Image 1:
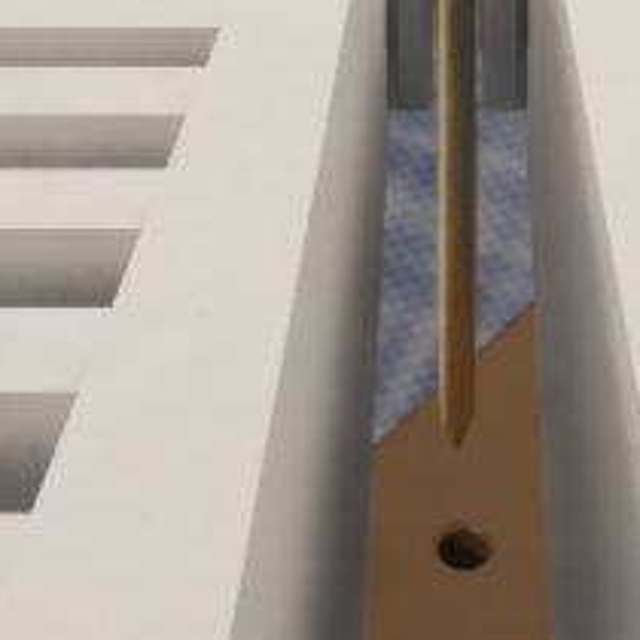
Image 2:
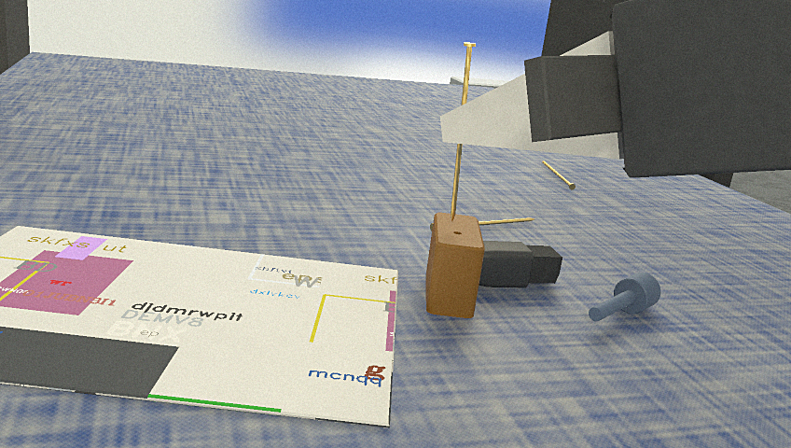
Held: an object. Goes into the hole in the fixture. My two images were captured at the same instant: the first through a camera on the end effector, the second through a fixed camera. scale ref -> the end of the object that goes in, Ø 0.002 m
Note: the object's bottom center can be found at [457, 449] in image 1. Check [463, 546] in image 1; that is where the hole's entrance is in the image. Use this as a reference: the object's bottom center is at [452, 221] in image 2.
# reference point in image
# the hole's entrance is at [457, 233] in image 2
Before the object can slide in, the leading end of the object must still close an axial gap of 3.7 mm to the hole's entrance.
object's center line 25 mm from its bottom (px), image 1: [457, 92]
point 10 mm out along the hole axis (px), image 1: [472, 416]
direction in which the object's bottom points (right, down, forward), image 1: [0.00, 0.84, 0.54]
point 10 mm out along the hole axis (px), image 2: [461, 209]
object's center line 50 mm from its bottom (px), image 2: [464, 98]
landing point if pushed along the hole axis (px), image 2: [450, 230]
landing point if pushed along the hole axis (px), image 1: [453, 496]
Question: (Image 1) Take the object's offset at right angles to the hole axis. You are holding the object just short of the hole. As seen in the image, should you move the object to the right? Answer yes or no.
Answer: Yes
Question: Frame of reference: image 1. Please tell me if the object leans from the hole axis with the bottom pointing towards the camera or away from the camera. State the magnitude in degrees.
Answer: towards, 1 deg
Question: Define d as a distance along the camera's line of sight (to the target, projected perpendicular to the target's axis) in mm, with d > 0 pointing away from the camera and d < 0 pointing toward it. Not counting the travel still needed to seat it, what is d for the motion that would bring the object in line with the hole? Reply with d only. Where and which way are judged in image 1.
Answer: -3.6
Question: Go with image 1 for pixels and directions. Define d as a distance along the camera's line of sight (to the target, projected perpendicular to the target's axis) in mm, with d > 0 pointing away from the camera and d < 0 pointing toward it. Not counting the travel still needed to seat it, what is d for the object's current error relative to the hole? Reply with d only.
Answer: 3.6
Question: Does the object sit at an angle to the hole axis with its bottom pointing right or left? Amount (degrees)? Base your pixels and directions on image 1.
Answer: right, 3 deg
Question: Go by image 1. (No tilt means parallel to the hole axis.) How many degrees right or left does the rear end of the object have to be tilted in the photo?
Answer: 3° right.
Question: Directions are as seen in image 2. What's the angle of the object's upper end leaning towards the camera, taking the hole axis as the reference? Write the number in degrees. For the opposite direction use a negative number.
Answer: +1
